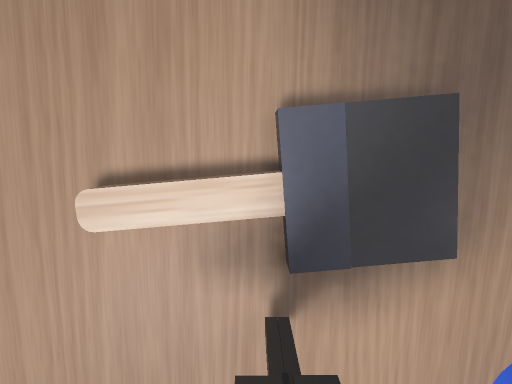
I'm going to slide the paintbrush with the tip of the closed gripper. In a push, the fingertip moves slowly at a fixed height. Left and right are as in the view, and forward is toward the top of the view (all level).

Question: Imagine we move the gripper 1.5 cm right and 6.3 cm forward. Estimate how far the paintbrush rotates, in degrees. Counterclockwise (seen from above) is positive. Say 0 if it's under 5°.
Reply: 0
